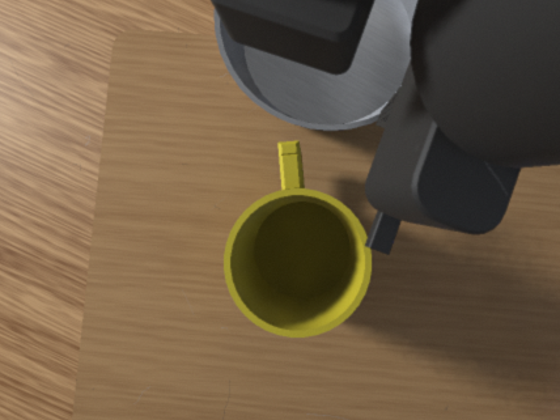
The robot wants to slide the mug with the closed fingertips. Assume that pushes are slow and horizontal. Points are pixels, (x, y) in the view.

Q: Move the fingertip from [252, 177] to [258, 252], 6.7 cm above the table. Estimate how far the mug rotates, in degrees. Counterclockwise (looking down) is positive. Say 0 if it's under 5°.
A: 37
